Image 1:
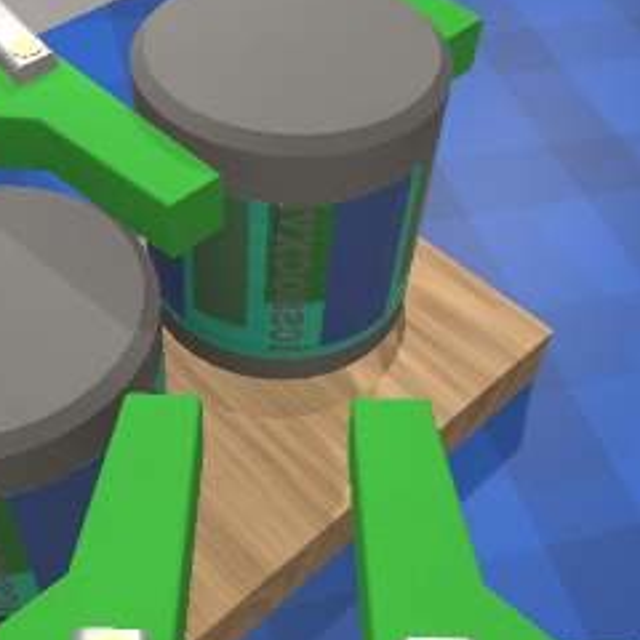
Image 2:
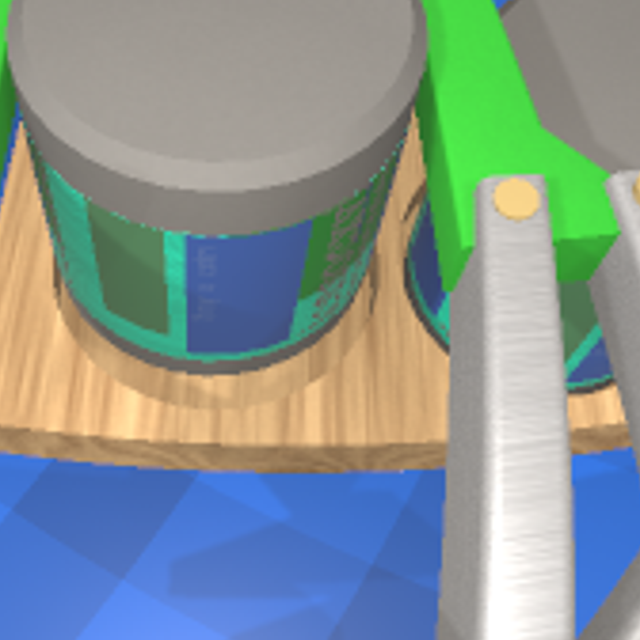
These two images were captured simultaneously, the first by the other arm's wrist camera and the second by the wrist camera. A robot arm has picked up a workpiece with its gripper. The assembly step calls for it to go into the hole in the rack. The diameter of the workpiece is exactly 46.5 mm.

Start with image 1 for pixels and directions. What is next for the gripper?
It's lined up and straight, so push it straight in.
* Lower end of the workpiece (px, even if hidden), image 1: (276, 284)
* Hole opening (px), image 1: (271, 305)
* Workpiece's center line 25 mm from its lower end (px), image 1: (282, 182)
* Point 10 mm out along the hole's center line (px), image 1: (273, 269)
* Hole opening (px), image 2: (216, 260)
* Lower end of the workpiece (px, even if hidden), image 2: (212, 240)
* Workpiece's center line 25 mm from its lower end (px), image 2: (215, 147)
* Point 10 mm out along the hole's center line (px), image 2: (217, 228)
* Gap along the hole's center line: 6 mm
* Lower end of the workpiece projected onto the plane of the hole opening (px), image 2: (212, 258)
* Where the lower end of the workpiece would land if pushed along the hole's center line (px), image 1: (274, 304)
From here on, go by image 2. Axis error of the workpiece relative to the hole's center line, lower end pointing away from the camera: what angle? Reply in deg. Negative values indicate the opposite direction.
0
